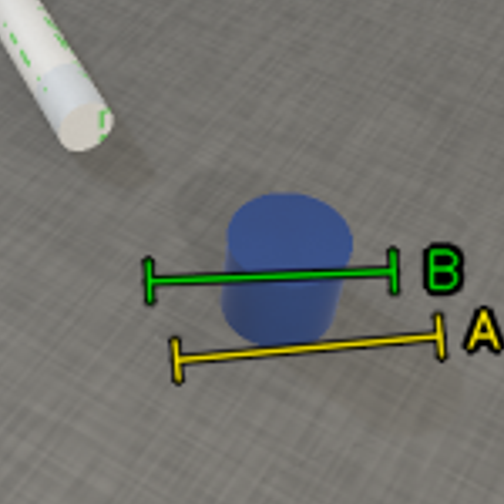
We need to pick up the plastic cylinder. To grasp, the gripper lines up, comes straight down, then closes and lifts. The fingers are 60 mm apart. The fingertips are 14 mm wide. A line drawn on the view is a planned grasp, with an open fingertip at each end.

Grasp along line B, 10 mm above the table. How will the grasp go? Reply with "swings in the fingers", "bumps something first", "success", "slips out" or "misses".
success
